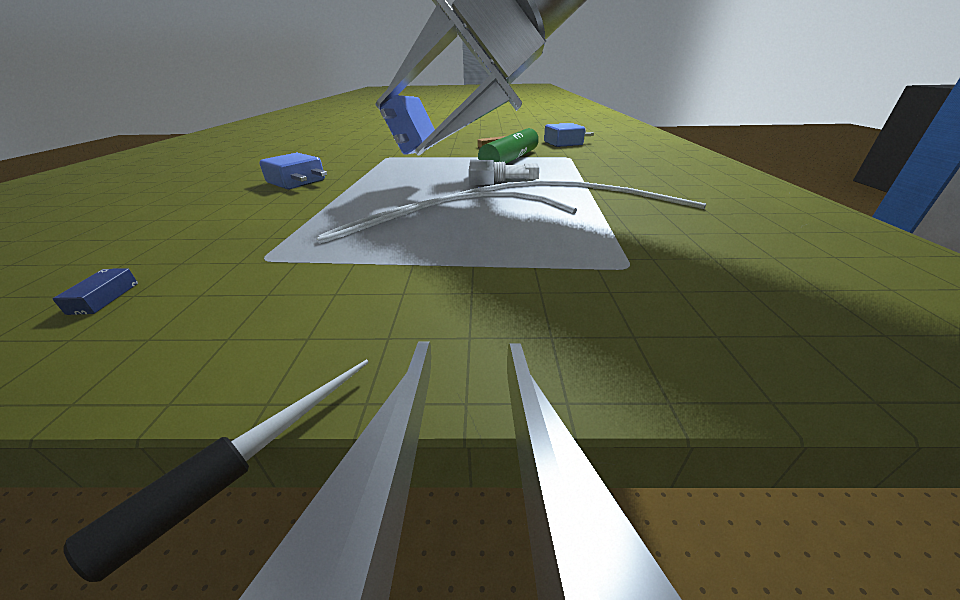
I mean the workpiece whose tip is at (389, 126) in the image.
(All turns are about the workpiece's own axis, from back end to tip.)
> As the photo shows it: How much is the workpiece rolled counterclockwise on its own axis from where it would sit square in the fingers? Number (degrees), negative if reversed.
-15
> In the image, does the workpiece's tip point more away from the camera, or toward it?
Toward
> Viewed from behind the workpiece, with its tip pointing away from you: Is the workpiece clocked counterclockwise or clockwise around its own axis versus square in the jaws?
Counterclockwise
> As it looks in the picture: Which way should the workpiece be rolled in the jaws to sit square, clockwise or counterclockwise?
Counterclockwise
